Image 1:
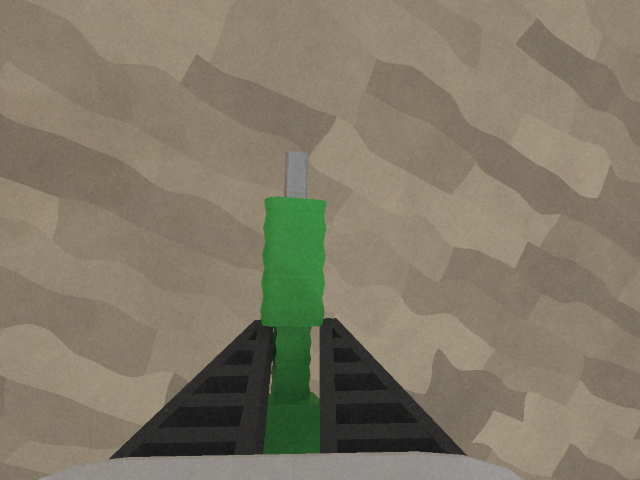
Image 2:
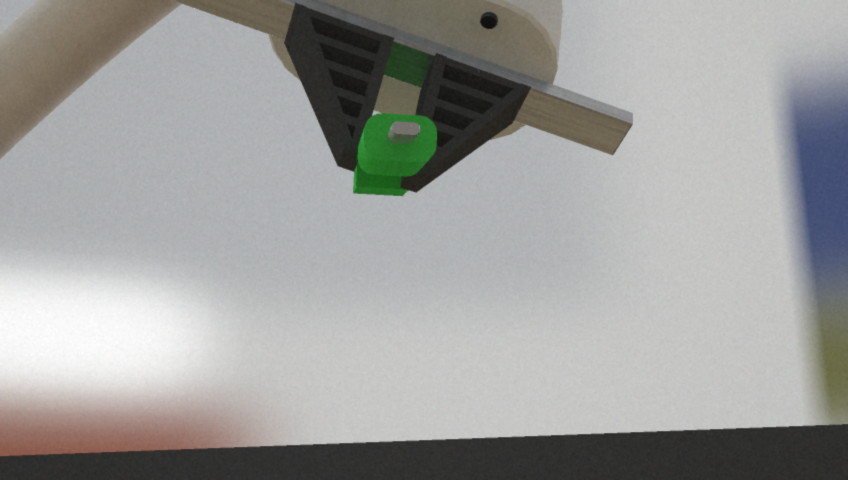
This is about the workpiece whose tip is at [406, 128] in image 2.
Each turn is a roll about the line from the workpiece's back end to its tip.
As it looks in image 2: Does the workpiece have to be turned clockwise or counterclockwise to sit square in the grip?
clockwise
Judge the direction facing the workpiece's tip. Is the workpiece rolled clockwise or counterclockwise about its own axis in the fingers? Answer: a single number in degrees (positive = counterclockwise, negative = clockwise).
15.1
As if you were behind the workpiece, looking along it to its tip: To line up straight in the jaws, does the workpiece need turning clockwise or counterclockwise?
counterclockwise
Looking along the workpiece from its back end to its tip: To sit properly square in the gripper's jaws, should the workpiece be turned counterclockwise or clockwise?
counterclockwise
